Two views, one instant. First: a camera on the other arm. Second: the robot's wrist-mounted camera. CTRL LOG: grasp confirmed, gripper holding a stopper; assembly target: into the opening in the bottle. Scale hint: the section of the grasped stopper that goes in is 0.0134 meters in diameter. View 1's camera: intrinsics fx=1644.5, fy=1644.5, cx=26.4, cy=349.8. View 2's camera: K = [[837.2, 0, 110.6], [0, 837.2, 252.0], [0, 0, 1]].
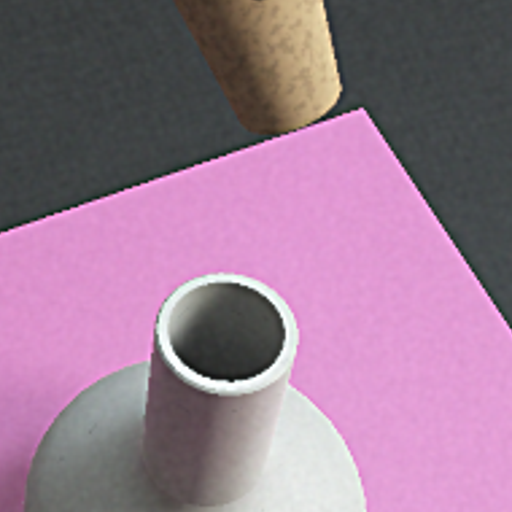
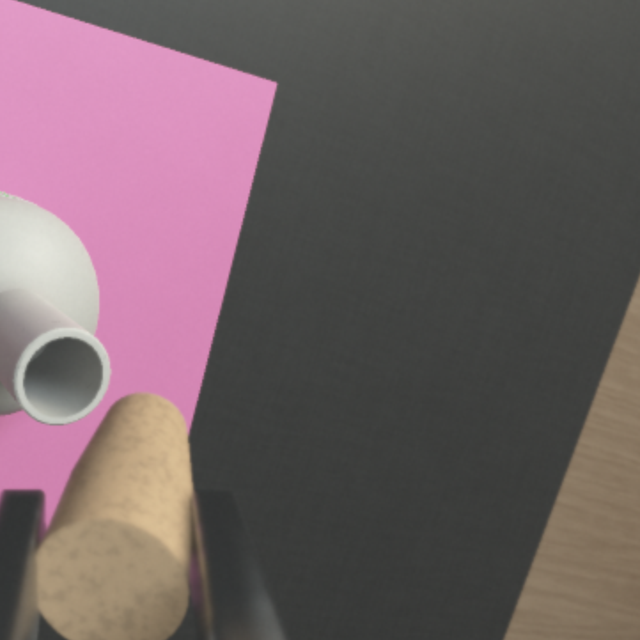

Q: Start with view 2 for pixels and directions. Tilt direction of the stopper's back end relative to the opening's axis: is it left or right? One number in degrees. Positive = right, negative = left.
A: -30.2
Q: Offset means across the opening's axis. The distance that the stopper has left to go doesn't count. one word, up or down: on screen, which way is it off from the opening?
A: up
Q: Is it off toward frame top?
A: Yes
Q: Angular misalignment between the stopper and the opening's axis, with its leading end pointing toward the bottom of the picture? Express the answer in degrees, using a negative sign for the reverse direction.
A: -5.9
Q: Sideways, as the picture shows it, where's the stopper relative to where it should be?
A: Too far left
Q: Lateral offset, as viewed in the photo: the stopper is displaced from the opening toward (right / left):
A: Left
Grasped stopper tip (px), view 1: (289, 102)
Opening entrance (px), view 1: (226, 330)
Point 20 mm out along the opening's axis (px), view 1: (244, 232)
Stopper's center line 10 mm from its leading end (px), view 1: (257, 17)
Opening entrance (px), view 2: (63, 377)
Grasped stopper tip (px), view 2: (144, 431)
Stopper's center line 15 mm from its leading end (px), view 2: (128, 500)
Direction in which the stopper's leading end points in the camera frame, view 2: [0.15, -0.28, 0.95]
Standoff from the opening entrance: 0.036 m
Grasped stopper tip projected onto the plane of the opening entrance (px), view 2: (54, 348)
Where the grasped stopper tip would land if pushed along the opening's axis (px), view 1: (250, 299)
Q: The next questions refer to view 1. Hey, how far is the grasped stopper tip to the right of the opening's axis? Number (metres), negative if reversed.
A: 0.002
